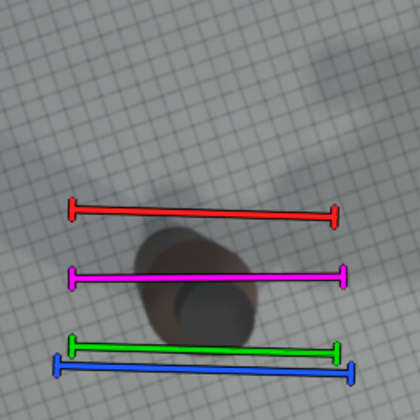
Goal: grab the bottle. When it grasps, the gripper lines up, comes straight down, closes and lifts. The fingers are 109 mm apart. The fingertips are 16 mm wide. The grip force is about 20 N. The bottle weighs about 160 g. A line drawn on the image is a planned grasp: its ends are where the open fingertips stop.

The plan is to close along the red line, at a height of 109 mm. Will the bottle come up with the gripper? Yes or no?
No
